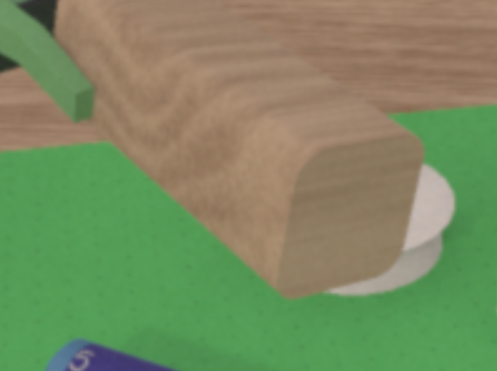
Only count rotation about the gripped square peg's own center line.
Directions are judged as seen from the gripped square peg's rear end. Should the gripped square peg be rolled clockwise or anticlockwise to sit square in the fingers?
clockwise
